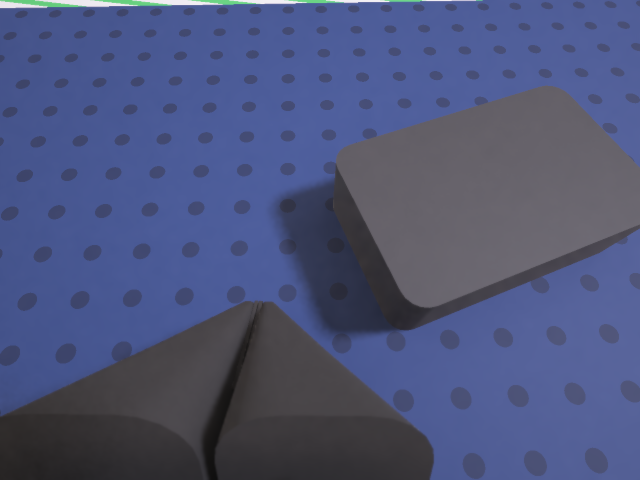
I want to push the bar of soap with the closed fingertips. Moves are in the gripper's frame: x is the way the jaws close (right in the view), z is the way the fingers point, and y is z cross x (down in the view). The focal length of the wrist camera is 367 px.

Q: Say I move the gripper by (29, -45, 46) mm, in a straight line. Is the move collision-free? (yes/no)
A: no
